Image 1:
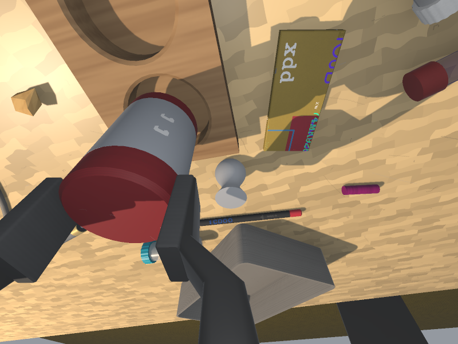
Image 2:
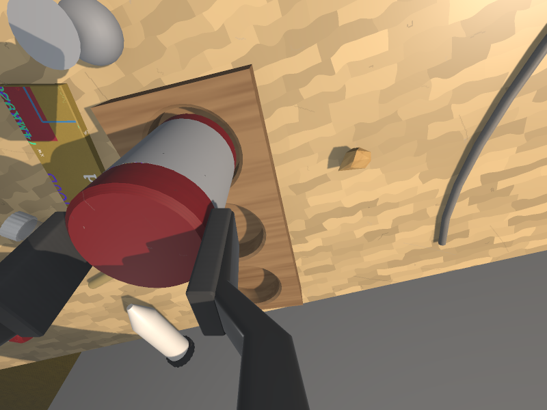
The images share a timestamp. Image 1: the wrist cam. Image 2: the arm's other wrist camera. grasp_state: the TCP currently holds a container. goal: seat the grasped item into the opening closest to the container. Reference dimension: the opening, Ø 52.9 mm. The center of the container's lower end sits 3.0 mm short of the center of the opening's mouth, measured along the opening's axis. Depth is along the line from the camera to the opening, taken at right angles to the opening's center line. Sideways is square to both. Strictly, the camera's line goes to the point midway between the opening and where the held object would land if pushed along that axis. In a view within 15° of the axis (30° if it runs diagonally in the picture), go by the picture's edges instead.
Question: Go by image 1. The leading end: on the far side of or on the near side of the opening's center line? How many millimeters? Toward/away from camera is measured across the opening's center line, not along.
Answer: 4 mm to the far side
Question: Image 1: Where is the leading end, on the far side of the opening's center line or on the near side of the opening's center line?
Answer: far side
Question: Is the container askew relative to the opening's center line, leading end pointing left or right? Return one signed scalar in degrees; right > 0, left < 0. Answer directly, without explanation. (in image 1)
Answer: 0
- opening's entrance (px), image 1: [168, 119]
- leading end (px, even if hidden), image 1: [163, 125]
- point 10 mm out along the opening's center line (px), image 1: [165, 127]
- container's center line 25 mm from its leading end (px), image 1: [153, 146]
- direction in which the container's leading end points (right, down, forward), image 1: [0.01, -0.66, 0.76]
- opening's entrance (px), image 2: [193, 156]
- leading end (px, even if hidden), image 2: [196, 154]
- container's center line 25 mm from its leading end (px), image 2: [183, 175]
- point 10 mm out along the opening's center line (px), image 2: [188, 164]
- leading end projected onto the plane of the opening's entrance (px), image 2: [197, 152]
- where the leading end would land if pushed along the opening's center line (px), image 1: [164, 123]
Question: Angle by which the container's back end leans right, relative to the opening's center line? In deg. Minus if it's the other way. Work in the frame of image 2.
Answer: 0
